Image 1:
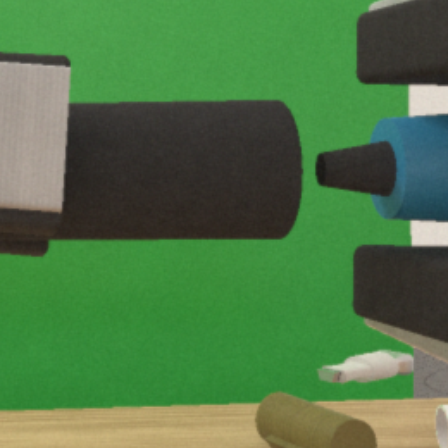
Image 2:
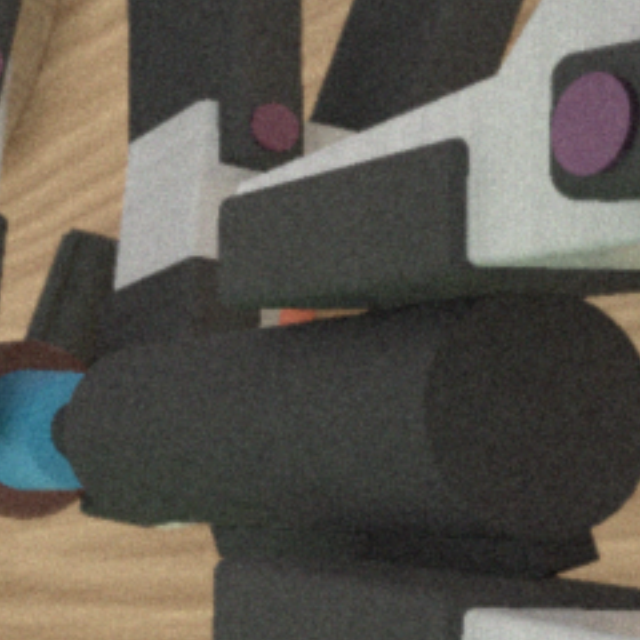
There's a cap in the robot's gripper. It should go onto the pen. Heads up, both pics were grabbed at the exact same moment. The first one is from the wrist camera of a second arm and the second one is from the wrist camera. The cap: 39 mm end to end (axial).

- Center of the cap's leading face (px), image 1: [279, 169]
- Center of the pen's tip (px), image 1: [320, 169]
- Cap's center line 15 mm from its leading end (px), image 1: [130, 170]
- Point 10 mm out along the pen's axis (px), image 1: [218, 170]
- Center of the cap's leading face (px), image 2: [145, 433]
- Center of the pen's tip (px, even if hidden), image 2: [119, 431]
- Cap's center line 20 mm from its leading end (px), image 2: [311, 425]
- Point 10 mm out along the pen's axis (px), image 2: [190, 433]
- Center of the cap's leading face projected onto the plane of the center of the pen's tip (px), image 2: [118, 433]
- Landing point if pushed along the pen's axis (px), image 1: [320, 168]
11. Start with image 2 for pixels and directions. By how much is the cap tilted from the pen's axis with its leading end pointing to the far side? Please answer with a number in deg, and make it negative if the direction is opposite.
-0.2
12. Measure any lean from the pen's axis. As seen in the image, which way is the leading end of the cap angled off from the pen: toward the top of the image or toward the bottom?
bottom
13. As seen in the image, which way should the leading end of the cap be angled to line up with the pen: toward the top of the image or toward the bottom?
top
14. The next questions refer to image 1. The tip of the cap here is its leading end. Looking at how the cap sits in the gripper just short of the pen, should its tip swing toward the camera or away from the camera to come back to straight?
Its tip should swing 2.5° toward the camera.
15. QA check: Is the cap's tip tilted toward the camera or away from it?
The tip is tilted 2.5° away from the camera.
